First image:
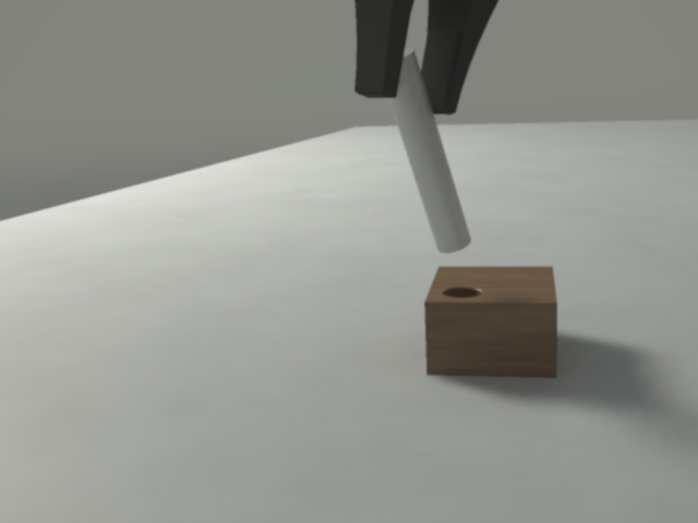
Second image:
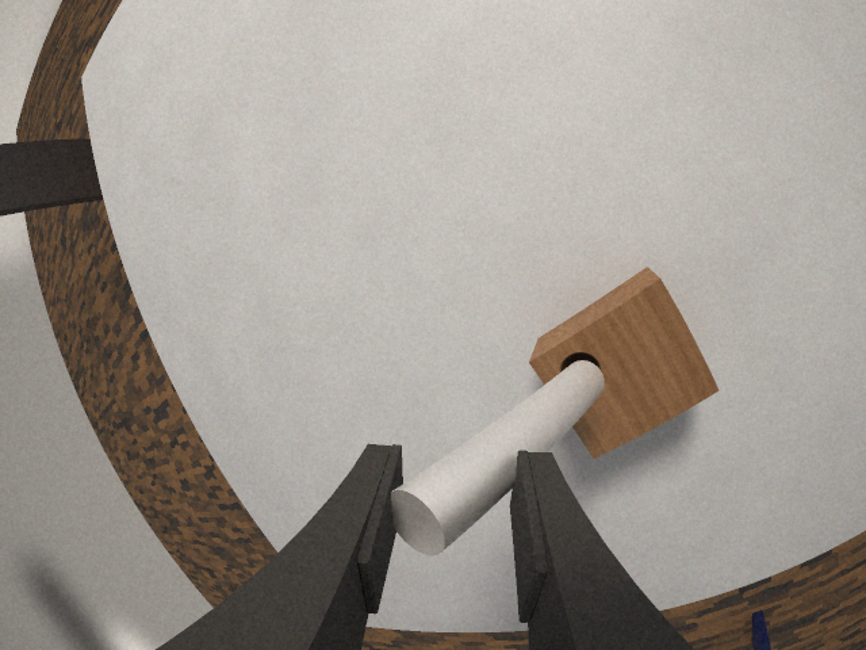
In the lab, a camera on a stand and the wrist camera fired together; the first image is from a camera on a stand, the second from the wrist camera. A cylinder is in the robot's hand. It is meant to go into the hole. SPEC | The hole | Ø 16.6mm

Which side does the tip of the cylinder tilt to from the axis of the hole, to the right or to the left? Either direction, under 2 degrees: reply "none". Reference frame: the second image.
Right

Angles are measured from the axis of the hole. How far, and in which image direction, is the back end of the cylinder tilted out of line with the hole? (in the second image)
19.8° to the left

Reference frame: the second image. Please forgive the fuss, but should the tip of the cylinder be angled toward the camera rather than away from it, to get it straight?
Yes

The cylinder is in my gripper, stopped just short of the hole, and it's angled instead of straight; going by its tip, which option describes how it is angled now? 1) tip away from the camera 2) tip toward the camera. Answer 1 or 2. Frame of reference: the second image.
1

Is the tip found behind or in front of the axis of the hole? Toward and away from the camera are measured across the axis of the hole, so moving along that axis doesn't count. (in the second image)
In front

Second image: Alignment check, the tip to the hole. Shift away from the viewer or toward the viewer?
Away

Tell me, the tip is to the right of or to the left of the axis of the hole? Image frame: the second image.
Right
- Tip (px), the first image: (454, 244)
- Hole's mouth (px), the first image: (462, 292)
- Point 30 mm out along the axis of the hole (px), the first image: (461, 224)
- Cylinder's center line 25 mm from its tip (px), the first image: (438, 193)
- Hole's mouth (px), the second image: (580, 372)
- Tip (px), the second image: (584, 381)
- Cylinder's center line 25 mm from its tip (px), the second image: (555, 408)
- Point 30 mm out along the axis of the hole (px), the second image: (578, 406)
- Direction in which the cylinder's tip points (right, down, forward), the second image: [0.66, -0.21, 0.72]
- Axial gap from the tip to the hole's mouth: 21 mm
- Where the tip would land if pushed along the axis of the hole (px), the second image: (584, 360)
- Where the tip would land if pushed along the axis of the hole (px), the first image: (455, 289)
